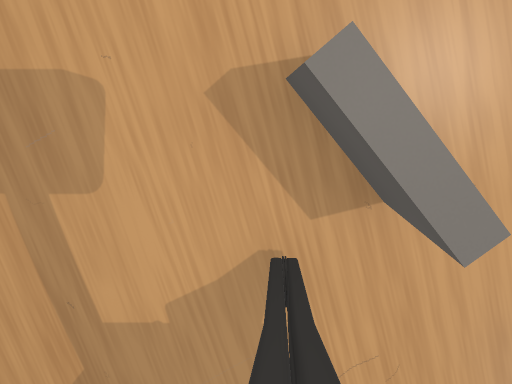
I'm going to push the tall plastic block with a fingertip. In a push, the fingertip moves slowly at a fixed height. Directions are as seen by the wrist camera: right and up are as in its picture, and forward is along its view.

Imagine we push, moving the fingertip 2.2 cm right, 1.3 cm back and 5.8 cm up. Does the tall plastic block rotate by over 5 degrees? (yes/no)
yes

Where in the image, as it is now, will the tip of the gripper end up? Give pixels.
(344, 116)

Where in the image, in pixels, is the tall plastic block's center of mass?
(372, 139)
